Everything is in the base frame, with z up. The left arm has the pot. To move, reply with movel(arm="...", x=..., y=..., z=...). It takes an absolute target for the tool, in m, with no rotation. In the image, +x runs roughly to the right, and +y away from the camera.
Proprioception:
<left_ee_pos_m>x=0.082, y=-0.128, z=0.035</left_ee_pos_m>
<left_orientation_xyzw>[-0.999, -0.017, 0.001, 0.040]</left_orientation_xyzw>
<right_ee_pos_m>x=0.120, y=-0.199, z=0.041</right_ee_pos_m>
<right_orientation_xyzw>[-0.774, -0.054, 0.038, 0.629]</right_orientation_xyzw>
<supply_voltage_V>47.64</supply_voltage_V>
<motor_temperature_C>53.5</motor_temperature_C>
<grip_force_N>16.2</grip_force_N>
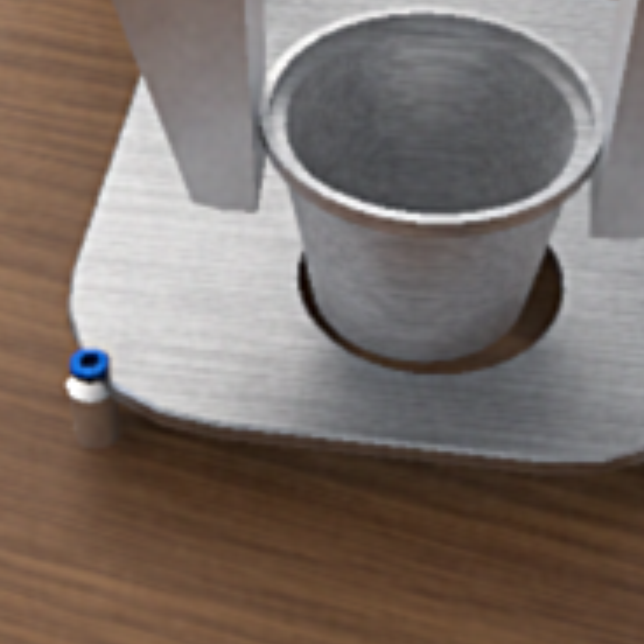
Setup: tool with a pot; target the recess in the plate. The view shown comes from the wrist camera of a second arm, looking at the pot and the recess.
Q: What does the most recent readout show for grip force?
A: 16.2 N

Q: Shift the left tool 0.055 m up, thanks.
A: movel(arm="left", x=0.082, y=-0.128, z=0.090)

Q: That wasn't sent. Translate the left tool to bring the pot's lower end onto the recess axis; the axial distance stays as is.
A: movel(arm="left", x=0.083, y=-0.126, z=0.035)
